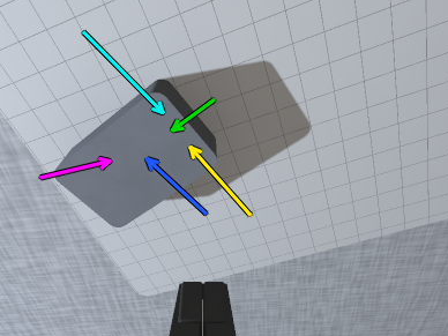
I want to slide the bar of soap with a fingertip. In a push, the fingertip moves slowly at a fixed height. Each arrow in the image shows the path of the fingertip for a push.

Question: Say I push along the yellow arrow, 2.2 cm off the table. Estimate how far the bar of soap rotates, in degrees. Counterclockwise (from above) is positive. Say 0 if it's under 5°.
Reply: 23
